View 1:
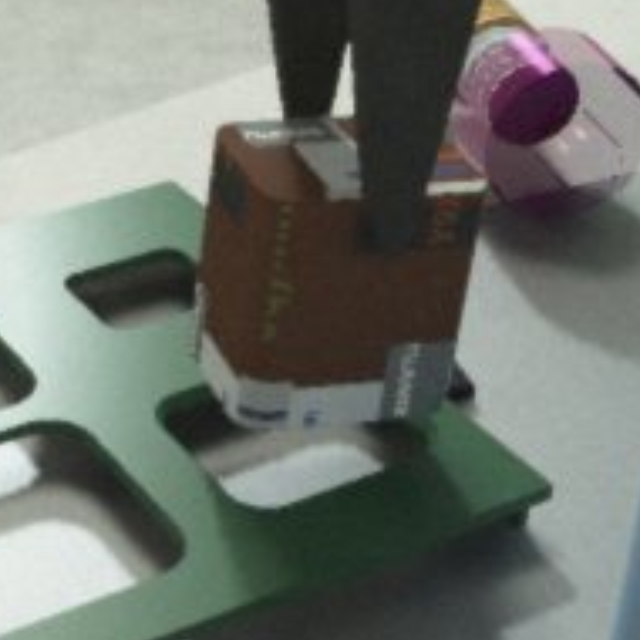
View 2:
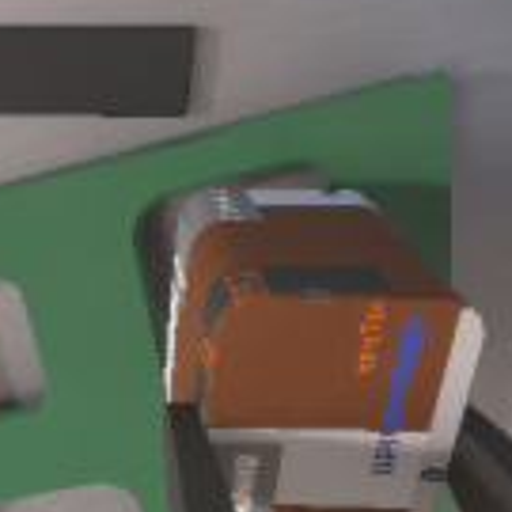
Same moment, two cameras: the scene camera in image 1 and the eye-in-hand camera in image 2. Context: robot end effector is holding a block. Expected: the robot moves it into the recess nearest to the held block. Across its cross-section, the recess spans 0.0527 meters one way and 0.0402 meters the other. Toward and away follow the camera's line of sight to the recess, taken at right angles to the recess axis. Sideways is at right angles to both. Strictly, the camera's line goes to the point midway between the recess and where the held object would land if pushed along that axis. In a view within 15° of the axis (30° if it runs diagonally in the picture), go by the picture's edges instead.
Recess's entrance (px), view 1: [295, 423]
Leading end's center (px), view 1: [314, 375]
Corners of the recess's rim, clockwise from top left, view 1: [150, 407], [332, 346], [445, 439], [252, 509]
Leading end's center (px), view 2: [262, 309]
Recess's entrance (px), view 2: [247, 295]
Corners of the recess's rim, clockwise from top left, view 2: [135, 208], [331, 158], [349, 375], [177, 410]
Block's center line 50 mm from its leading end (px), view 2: [317, 431]
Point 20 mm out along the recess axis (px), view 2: [265, 338]
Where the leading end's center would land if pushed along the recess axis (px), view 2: [250, 282]
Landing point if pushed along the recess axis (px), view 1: [309, 421]
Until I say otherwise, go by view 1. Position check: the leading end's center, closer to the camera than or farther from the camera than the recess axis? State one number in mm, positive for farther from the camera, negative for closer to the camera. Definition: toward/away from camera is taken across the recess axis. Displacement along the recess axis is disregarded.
1.2
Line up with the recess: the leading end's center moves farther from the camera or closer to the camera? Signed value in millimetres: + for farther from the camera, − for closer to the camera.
-1.2
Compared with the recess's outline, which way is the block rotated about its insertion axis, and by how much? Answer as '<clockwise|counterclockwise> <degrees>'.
clockwise 15
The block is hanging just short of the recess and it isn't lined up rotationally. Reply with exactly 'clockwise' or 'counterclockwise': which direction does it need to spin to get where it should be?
counterclockwise
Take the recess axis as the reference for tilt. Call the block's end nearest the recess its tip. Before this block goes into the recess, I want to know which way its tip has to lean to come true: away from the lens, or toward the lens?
Away from the lens
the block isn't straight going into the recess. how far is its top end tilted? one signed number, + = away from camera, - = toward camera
+3°
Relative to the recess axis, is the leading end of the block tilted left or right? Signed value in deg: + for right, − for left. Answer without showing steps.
-2
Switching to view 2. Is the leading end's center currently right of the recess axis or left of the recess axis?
Right
